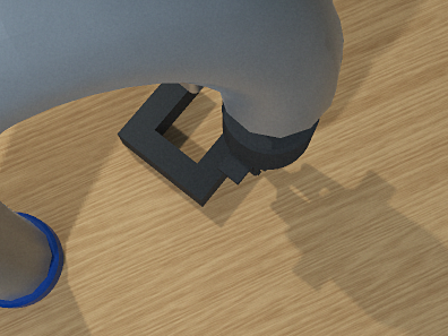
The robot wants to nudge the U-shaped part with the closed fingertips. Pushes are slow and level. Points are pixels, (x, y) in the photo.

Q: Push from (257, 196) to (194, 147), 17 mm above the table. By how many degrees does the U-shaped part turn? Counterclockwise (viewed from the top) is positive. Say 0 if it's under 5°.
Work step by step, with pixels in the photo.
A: In the photo, it goes mostly left.
The center of mass is at (185, 141).
The push's line passes through the center of mass.
Pushing left, through the center of mass, slides it with almost no turn.
Answer: 0
